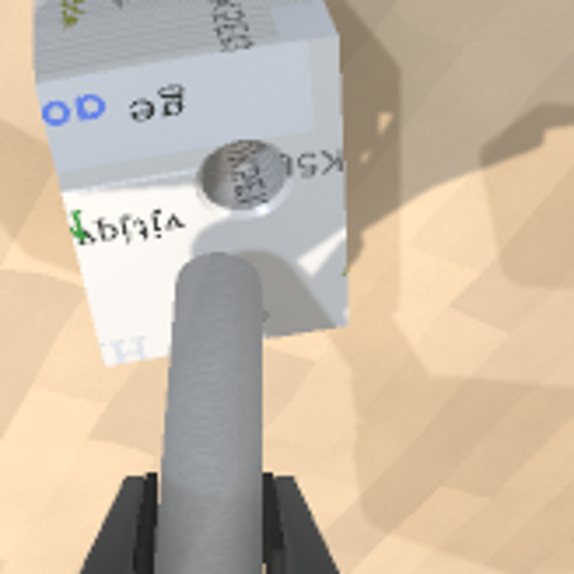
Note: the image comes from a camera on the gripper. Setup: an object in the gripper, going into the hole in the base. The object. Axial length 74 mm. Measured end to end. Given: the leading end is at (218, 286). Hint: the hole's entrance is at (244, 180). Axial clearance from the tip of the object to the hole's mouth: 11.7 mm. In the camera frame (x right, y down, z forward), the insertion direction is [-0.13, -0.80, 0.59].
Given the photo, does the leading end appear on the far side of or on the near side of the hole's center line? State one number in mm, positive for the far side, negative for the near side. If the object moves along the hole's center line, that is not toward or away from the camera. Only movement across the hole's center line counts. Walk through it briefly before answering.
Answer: Leading end at (218, 286), hole at (244, 180)
Gap along the axis ≈ 11.7 mm
Pushed straight in, it lands at (208, 235)
Its miss has a component of 45.5 px to the far side
Scale that way ≈ 5.23 px/mm
Offset = 45.5 / 5.23 = 8.7 mm
Final answer: +8.7

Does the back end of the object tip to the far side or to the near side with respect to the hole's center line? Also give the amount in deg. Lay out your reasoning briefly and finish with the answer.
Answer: If it were straight, the object would be seen about 43° from end-on
It's seen about 39° from end-on
Its back end leans 43 - 39 = 4° to the near side, so its leading end points to the far side
Final answer: near side, 4°

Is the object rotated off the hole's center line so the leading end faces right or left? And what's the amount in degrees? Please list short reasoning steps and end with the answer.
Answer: Leading end at (218, 286)
30 mm back along its center line: (213, 437)
If it were straight, that would be at (250, 445)
The difference has a component of 34.0 px left
At about 7.98 px/mm, that's 34.0 / 7.98 = 4.3 mm
Its back end leans asin(4.3 / 30) = 8° that way, so its leading end points right
Final answer: right, 8°
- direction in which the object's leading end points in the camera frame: [0.03, -0.77, 0.64]
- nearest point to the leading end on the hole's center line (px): (257, 230)
